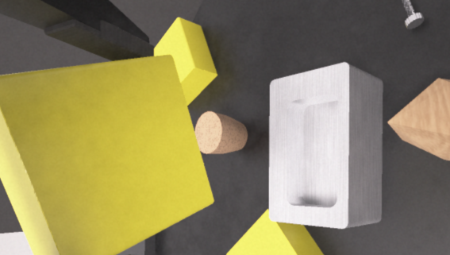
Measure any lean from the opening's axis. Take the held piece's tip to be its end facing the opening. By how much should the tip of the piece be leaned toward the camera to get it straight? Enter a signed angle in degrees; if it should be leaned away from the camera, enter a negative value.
4°

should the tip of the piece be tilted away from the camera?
no

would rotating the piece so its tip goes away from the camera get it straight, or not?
no

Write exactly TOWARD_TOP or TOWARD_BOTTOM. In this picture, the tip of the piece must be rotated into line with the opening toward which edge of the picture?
TOWARD_BOTTOM
